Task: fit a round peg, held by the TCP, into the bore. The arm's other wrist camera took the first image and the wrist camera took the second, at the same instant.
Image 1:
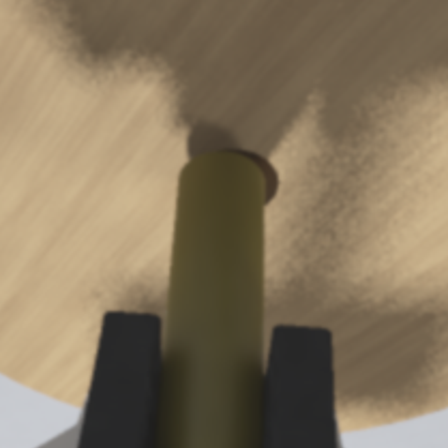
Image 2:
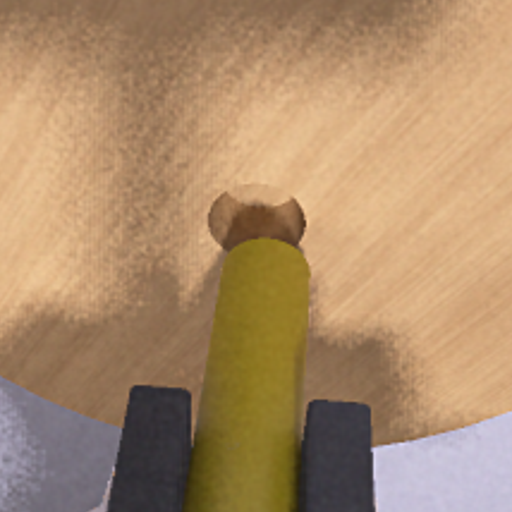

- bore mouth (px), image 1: (233, 183)
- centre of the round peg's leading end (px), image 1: (221, 182)
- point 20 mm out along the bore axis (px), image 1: (228, 271)
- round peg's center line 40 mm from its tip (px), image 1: (210, 400)
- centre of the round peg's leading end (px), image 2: (265, 273)
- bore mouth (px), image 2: (256, 223)
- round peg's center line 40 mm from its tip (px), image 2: (244, 476)
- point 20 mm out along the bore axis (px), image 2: (247, 310)
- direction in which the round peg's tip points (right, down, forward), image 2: [0.12, -0.67, 0.73]
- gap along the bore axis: 5.8 mm
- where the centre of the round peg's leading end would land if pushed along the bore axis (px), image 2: (267, 250)
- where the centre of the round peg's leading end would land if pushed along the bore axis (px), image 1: (222, 158)
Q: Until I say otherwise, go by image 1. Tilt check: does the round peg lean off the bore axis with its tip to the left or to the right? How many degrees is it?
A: left, 1 degree
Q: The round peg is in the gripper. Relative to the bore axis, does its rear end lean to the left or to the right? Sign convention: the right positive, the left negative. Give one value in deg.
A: 1
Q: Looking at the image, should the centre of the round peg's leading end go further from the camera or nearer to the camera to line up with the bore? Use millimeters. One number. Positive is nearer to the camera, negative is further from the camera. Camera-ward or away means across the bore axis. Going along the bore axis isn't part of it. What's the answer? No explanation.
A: -5.4
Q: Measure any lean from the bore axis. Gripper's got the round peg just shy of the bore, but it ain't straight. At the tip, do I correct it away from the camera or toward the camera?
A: Away
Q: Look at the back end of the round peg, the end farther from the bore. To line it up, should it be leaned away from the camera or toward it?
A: Toward it
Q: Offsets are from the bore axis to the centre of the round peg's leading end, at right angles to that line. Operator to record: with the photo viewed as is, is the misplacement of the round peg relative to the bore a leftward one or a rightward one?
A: Leftward
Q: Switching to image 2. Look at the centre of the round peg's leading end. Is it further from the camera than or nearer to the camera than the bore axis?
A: further
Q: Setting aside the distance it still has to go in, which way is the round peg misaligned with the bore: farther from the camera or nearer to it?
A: Farther
